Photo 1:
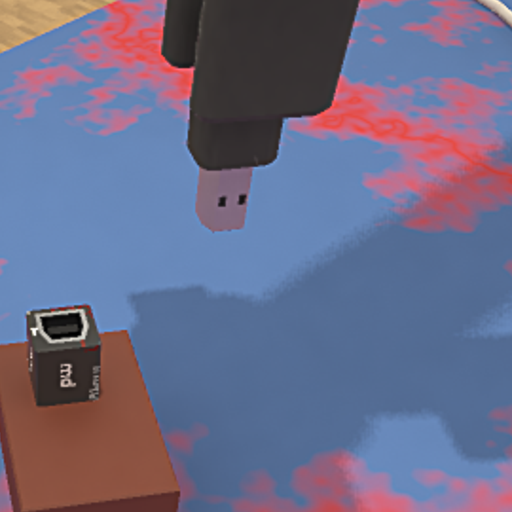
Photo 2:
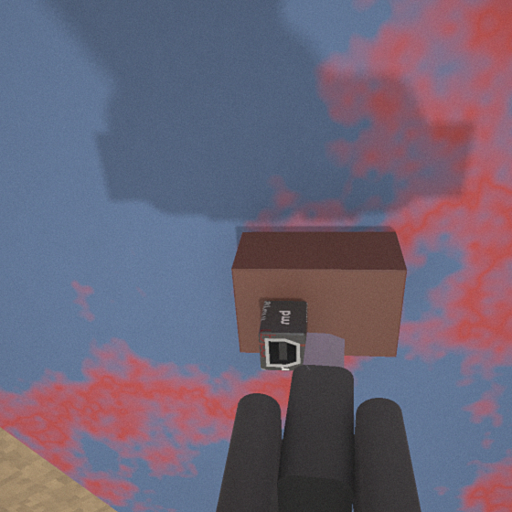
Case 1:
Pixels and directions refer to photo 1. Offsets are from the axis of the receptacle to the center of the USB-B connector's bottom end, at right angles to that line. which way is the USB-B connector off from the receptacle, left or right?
right

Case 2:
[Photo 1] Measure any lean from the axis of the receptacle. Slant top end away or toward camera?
toward

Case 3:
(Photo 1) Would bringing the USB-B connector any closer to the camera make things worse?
Yes

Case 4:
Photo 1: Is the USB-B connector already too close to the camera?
Yes

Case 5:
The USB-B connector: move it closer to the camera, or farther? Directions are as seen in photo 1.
Farther
